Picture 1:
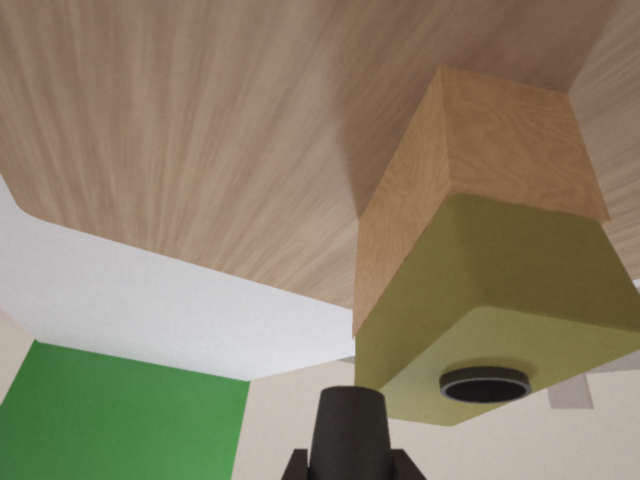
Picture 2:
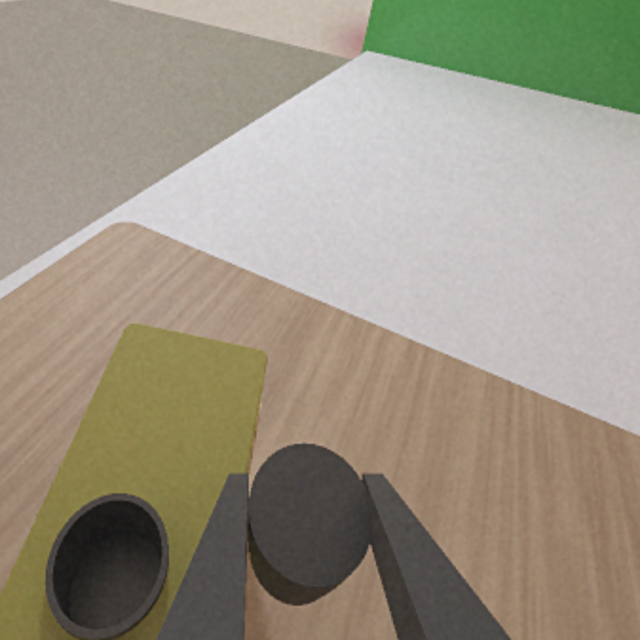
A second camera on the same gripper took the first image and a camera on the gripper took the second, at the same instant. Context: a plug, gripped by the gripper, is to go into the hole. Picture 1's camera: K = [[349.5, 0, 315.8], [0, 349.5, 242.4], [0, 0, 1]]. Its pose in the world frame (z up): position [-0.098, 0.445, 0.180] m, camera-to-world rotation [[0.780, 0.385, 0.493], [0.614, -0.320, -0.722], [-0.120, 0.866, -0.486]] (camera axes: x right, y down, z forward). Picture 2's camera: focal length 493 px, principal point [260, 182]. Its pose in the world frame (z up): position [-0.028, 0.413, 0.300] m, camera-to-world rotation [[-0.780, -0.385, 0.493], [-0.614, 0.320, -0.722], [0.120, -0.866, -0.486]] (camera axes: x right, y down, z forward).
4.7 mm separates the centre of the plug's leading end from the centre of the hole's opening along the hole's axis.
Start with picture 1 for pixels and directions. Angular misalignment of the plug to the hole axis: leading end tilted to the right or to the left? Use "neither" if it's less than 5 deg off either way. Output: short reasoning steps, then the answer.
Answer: Leading end at [352, 395]
20 mm back along its center line: [350, 463]
If it were straight, that would be at [350, 463]
The difference has a component of 0.0 px to the right
At about 3.23 px/mm, that's 0.0 / 3.23 = 0.0 mm
Its rear end leans asin(0.0 / 20) = 0° that way
So: neither
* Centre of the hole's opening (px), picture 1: [484, 392]
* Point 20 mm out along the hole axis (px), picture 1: [498, 460]
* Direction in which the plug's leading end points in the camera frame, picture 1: [0.09, -0.78, 0.62]
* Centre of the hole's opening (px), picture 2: [108, 559]
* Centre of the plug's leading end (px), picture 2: [293, 547]
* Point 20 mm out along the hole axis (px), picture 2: [99, 531]
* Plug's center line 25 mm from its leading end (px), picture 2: [309, 509]
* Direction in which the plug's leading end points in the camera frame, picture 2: [-0.09, 0.78, 0.62]
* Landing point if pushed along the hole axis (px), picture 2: [291, 553]
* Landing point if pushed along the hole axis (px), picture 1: [352, 381]

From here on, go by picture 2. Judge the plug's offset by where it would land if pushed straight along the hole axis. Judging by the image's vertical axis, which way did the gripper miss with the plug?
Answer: Up
